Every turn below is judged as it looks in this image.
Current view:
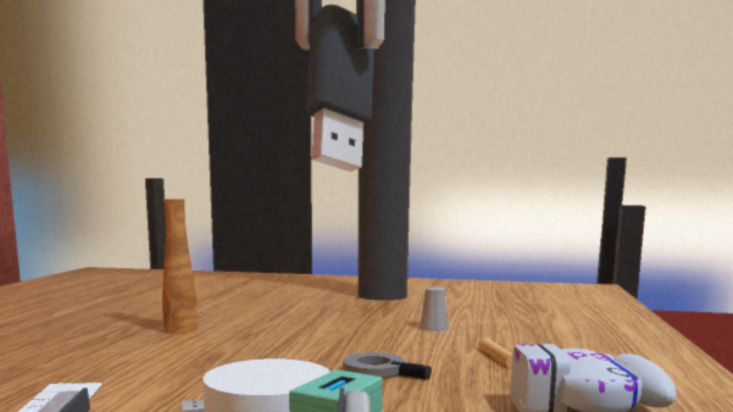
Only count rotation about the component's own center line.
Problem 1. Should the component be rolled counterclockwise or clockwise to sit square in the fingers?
Clockwise

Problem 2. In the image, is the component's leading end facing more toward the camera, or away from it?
Toward
